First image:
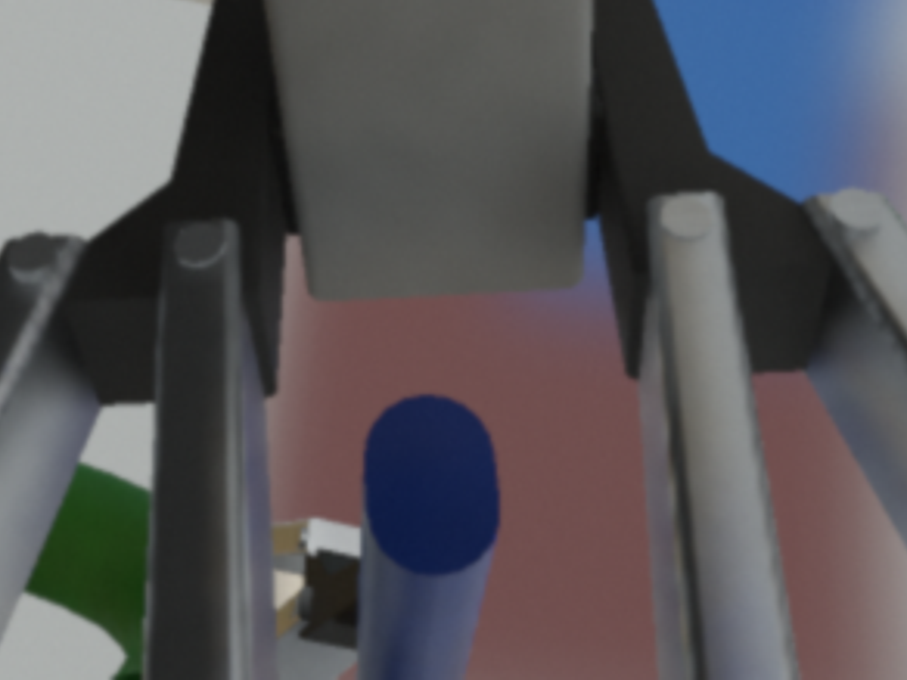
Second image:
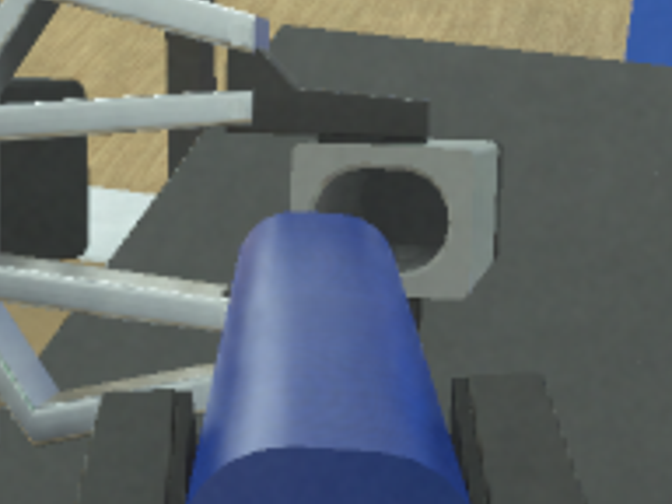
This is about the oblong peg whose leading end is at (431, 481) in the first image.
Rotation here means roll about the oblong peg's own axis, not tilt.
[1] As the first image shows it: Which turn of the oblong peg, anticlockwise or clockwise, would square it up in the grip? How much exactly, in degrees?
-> clockwise, 6°
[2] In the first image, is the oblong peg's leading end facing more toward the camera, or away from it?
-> toward
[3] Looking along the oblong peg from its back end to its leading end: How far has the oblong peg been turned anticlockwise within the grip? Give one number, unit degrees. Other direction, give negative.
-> -6
